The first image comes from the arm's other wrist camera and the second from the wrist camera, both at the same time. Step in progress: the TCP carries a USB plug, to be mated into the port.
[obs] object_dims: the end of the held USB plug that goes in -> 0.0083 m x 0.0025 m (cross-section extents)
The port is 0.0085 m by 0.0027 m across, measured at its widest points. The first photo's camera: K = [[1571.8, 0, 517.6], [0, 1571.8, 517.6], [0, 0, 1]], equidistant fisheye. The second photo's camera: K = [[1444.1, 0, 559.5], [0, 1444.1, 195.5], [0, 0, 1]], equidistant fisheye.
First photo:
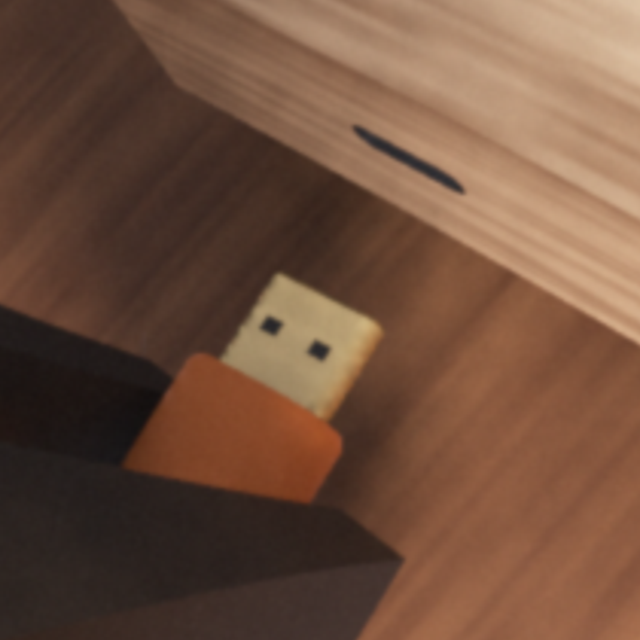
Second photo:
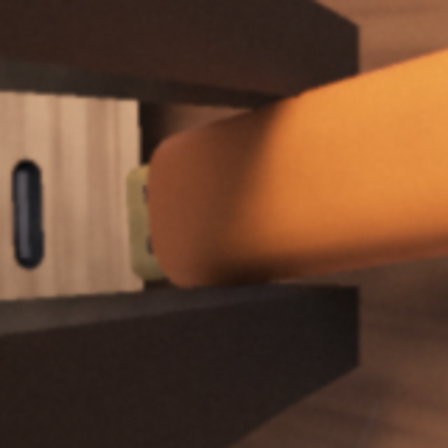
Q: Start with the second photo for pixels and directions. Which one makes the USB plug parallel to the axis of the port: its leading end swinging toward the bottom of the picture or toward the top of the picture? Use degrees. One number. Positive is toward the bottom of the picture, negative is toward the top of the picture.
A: -4
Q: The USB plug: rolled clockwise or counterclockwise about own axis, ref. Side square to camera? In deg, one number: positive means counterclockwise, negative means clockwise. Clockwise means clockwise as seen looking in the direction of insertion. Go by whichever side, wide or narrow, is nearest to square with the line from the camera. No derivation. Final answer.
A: -10
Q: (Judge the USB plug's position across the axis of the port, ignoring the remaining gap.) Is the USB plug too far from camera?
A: Yes
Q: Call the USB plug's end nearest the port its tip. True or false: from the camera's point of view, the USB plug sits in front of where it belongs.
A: False
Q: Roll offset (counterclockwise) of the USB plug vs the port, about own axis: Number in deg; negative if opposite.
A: 0
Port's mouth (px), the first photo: (408, 159)
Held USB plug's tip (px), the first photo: (330, 300)
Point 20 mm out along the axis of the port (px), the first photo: (205, 434)
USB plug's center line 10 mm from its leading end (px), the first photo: (243, 438)
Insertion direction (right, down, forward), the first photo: [0.57, -0.81, 0.12]
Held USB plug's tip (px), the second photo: (140, 224)
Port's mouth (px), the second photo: (27, 214)
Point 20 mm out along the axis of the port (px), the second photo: (163, 198)
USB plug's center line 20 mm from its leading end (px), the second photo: (302, 186)
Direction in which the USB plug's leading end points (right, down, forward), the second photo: [-0.73, 0.13, 0.67]
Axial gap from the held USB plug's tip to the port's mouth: 8.7 mm
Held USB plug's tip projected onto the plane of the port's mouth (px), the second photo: (84, 229)
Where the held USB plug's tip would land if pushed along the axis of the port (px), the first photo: (413, 189)
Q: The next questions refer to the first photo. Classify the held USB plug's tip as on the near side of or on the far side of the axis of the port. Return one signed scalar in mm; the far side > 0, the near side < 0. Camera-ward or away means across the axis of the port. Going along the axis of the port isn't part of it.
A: +4.9
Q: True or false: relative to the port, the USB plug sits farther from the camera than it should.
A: True
